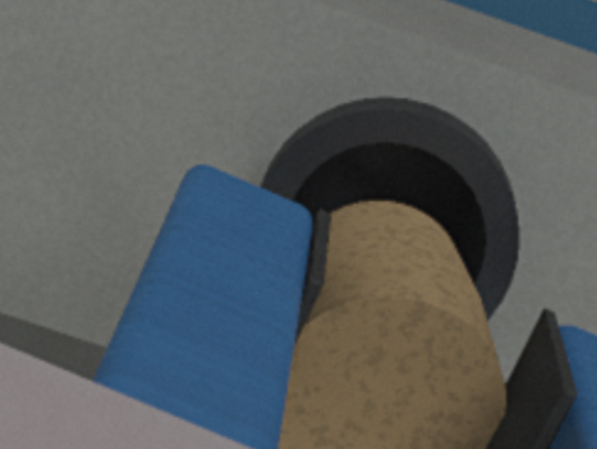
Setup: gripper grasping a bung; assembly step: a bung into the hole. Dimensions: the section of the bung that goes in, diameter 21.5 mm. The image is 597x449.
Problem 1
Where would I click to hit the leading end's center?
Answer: x=376, y=277

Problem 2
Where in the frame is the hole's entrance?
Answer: x=385, y=240

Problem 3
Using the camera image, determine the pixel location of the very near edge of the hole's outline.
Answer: x=389, y=142

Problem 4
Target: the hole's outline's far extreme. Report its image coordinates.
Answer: x=380, y=334

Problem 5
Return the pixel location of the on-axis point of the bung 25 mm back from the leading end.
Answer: x=385, y=401

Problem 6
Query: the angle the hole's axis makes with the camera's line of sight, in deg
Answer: 17 degrees

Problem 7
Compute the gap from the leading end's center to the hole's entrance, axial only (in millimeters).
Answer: 8.1 mm

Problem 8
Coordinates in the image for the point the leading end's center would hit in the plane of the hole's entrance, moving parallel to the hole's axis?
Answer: x=377, y=254

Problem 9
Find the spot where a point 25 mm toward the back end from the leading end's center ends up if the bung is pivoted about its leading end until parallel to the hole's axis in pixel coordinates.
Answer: x=372, y=361

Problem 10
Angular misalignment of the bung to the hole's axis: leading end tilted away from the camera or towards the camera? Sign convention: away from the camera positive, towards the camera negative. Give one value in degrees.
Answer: -10

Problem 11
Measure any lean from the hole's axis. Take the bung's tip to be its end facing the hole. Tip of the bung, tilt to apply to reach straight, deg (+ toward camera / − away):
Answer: -10°

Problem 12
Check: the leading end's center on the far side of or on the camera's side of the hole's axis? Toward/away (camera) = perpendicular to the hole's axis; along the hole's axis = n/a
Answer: Far side

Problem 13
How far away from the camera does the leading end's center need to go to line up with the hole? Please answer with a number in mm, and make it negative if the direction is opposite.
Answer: -1.7

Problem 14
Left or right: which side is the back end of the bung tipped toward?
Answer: Right

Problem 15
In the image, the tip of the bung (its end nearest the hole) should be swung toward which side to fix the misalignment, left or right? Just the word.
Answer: right
